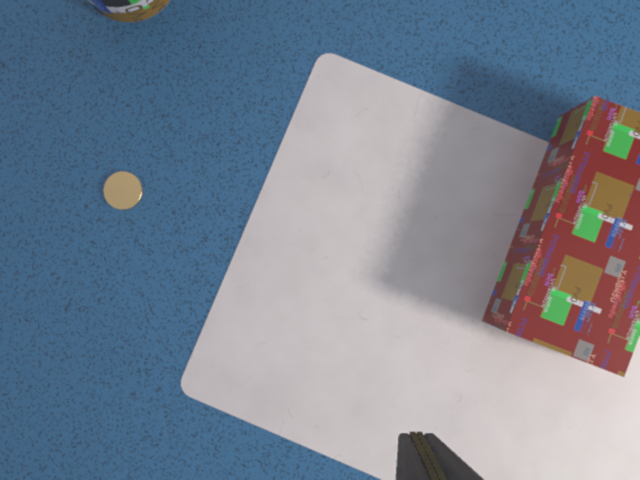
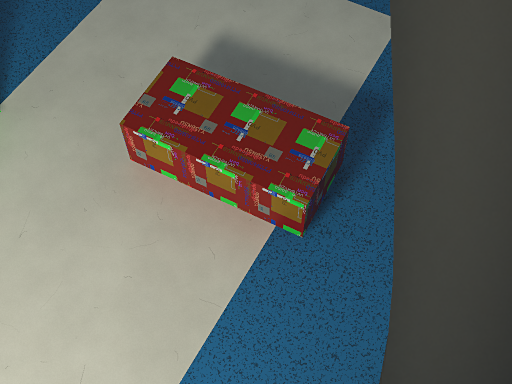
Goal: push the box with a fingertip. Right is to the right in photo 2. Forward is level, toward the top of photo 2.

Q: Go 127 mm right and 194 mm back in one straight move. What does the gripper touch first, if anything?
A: Nothing
